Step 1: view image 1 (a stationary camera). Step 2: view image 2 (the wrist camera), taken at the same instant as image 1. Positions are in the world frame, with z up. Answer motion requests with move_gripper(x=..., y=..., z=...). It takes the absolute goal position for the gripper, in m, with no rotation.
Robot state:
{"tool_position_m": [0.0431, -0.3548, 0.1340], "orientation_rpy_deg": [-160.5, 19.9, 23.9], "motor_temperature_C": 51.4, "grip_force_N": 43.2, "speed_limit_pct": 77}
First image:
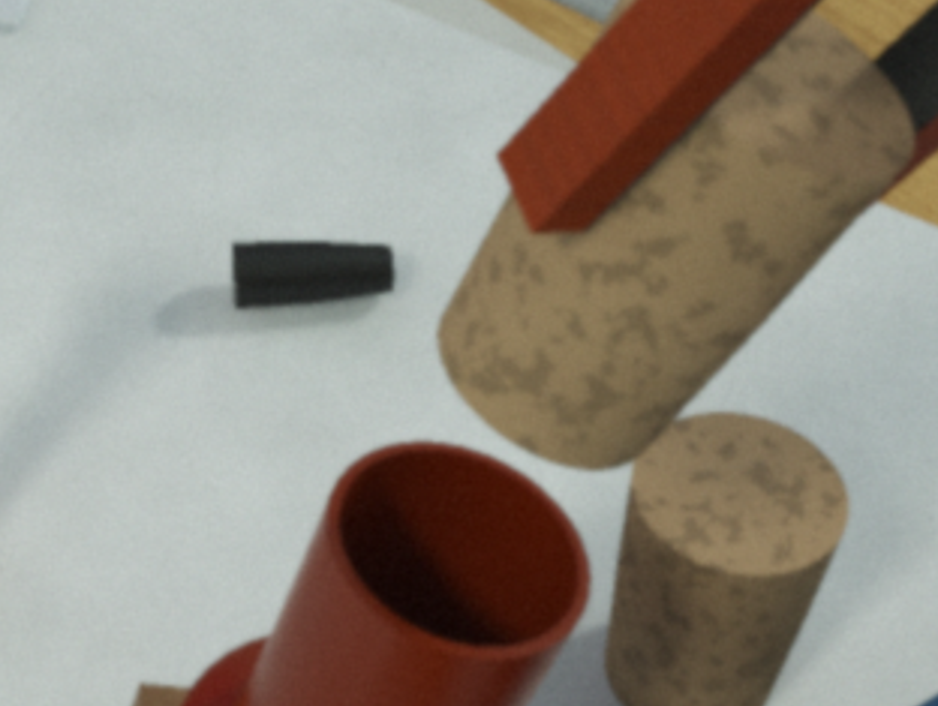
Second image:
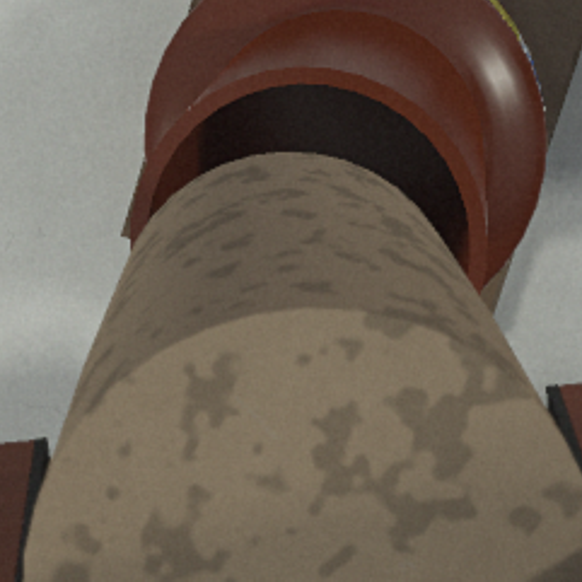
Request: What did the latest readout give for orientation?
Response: [-160.5, 19.9, 23.9]
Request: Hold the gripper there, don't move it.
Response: move_gripper(x=0.0431, y=-0.3548, z=0.1340)
